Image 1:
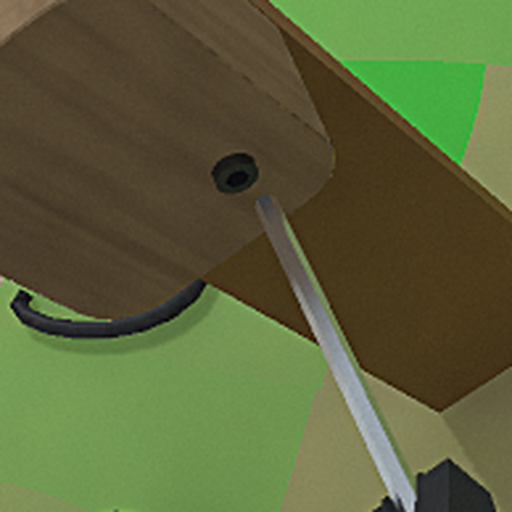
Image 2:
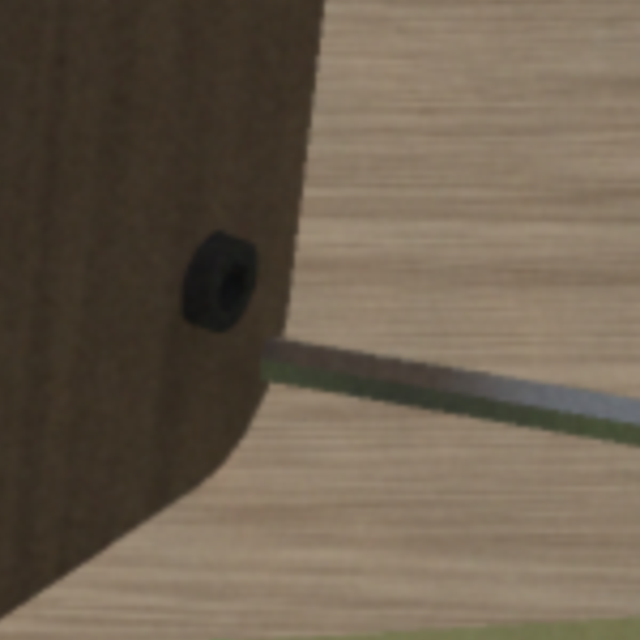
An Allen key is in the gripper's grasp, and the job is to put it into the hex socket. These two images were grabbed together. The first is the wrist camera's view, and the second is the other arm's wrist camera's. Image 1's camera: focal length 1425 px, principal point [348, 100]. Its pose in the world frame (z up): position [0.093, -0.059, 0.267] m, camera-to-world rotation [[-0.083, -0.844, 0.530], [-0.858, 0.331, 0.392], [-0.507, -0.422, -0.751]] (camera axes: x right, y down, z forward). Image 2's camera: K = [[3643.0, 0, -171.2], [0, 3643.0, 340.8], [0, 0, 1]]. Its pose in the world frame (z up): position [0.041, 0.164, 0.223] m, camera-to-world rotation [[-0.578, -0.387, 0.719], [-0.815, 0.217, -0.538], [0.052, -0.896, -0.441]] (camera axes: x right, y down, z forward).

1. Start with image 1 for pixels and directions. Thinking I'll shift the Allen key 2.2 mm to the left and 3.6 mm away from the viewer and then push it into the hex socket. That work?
No. That move goes the wrong way. Swing the Allen key's rear end 2.5° to the left and 8.8° away from the viewer, pivoting on its tip. Turn it 9.8° clockwise, as seen from its rear end. Move the Allen key 2.2 mm to the left and 3.6 mm toward the viewer. Then guide it straight in.
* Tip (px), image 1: [265, 201]
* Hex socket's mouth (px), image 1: [237, 178]
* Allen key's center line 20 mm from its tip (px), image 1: [316, 309]
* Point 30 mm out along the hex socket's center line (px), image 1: [313, 371]
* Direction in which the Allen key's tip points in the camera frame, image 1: [-0.35, -0.58, 0.73]
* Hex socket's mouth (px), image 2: [232, 287]
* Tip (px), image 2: [266, 358]
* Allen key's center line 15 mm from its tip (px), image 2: [505, 399]
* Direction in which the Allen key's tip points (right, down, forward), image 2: [-0.85, -0.15, 0.50]
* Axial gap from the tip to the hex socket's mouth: 2.4 mm
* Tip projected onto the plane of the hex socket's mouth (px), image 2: [231, 345]
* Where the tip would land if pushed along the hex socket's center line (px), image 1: [259, 188]
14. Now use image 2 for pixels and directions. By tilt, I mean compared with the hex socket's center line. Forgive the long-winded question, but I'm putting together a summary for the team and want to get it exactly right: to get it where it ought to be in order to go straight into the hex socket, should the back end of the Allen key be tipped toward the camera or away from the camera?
Toward
